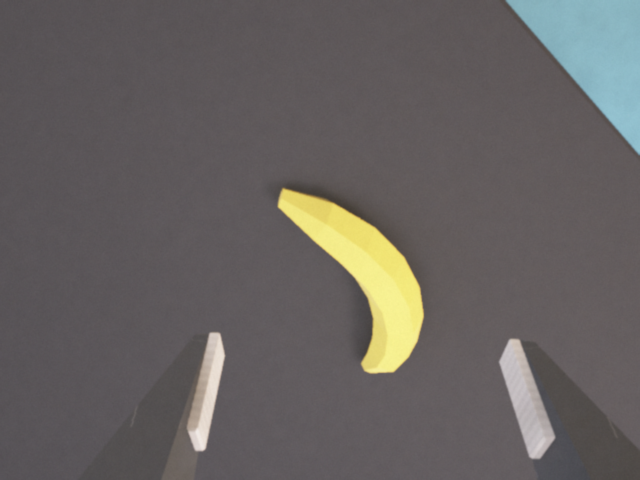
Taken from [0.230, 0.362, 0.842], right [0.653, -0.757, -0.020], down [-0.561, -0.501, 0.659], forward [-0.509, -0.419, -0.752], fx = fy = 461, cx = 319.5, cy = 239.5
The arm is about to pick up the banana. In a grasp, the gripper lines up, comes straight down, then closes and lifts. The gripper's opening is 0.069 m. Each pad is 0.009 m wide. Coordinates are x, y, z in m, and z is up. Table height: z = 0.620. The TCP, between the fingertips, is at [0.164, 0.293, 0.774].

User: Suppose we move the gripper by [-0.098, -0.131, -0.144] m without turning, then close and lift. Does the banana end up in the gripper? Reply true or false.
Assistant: true

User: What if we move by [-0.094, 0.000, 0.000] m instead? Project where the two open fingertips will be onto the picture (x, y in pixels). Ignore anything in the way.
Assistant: [76, 463] and [273, 467]

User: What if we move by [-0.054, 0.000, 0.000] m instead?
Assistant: [125, 422] and [351, 428]

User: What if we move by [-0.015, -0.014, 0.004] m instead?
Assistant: [233, 401] and [491, 407]
